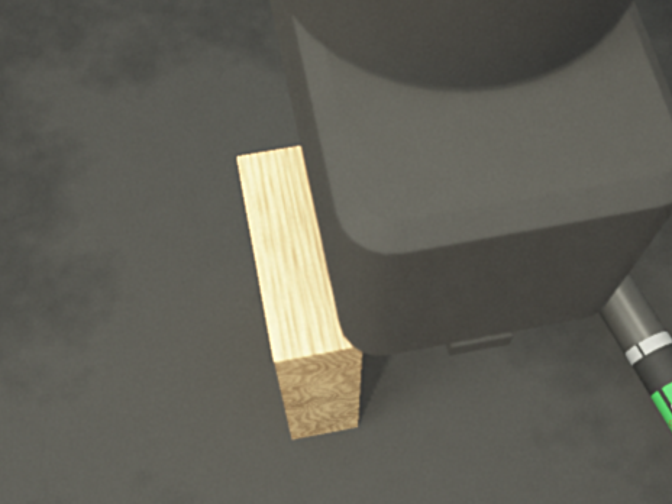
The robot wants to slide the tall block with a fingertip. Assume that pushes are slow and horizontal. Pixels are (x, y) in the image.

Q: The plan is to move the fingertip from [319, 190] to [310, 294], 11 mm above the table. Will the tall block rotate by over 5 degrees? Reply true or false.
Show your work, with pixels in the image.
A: In the image, it goes mostly down.
The center of mass is at [303, 305]. Projected to the push's height, it's at [307, 338].
The push's line passes through the center of mass.
Pushing down, through the center of mass, slides it with almost no turn.
Answer: false
